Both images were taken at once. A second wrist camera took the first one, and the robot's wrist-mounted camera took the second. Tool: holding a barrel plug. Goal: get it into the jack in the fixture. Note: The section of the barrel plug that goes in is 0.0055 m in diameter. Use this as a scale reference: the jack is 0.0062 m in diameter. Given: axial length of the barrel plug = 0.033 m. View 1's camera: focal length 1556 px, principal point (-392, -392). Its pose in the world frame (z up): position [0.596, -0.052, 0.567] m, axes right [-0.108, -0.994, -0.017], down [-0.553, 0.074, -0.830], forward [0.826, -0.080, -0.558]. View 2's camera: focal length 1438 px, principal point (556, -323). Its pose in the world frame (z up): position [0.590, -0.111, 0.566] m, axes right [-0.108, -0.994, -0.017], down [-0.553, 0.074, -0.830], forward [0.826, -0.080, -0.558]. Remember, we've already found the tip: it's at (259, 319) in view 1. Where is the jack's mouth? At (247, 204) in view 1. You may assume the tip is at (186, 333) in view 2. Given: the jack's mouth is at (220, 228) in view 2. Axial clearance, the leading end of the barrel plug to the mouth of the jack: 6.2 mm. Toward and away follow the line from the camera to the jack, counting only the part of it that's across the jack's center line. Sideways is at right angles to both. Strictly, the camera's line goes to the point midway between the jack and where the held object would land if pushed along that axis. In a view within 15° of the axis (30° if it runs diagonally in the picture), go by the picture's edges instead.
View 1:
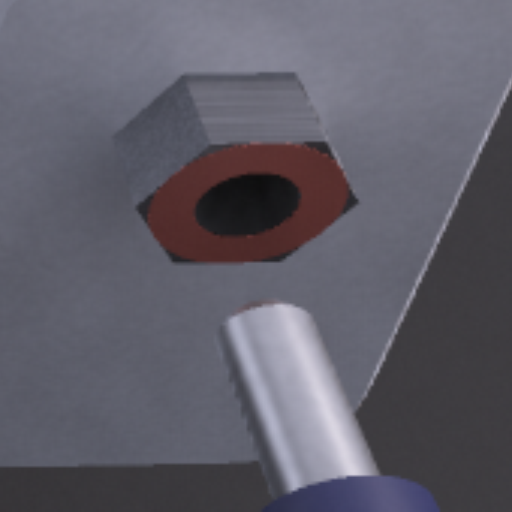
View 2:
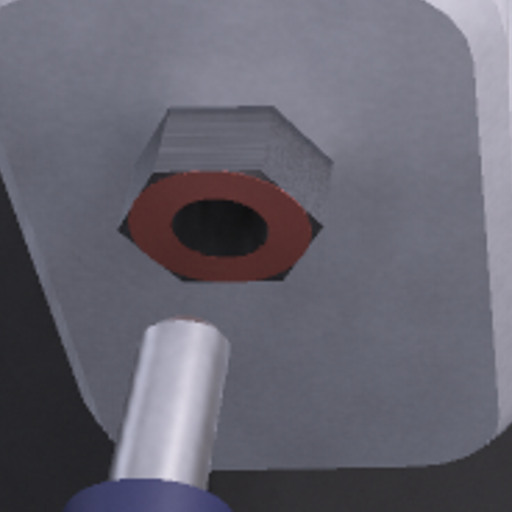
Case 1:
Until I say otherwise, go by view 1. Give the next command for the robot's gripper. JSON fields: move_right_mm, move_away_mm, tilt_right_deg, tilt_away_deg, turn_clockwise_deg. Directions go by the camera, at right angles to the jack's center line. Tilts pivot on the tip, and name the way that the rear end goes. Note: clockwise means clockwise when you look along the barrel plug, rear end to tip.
{"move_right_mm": 1.7, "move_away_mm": -1.0, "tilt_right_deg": -1, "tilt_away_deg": -1, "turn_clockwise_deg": 0}
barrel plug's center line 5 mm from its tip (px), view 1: (293, 406)
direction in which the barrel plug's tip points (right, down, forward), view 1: [-0.03, -0.56, 0.83]
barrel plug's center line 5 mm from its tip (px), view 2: (171, 414)
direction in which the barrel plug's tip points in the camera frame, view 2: [-0.03, -0.56, 0.83]
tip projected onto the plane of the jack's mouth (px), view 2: (206, 244)
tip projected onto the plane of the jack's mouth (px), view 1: (222, 221)
